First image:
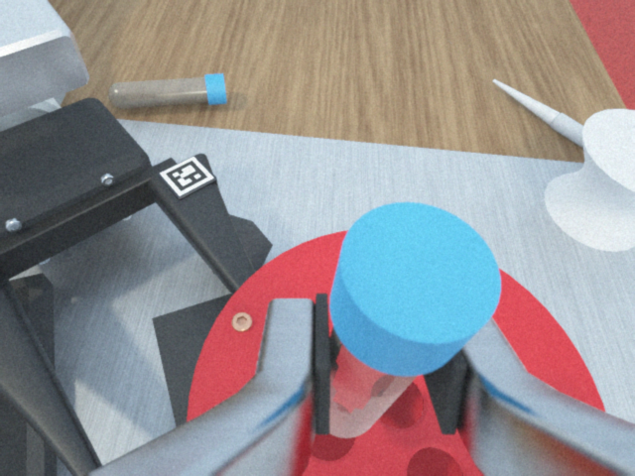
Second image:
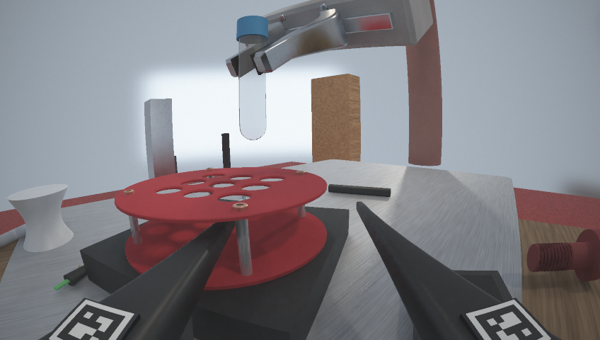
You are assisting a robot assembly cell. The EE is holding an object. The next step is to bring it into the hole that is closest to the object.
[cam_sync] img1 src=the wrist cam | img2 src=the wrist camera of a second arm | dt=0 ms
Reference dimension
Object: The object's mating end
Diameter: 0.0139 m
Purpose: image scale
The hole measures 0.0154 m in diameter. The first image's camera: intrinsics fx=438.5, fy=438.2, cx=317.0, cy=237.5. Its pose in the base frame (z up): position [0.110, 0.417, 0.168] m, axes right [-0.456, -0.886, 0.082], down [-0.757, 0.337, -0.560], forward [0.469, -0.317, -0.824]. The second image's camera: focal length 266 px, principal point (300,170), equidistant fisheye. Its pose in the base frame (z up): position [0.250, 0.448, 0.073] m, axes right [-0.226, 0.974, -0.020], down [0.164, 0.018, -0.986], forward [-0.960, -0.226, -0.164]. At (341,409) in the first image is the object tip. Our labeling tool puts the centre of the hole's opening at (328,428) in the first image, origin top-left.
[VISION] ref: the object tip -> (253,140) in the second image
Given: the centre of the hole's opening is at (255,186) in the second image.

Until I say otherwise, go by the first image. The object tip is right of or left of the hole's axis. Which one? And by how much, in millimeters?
0 mm
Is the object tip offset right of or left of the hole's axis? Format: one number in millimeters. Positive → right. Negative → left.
0
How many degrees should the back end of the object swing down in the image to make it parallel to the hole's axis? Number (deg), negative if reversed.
0
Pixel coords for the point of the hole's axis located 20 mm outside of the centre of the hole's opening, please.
(337,411)
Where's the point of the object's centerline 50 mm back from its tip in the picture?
(391,319)
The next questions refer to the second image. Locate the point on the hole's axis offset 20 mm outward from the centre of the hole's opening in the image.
(253,147)
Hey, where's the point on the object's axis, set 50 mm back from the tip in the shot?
(252,45)
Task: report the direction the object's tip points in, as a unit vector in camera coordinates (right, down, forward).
[0.02, 0.99, 0.16]
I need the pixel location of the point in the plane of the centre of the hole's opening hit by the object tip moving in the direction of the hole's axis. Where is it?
(255,185)
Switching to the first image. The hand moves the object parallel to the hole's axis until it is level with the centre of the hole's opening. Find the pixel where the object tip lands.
(330,430)
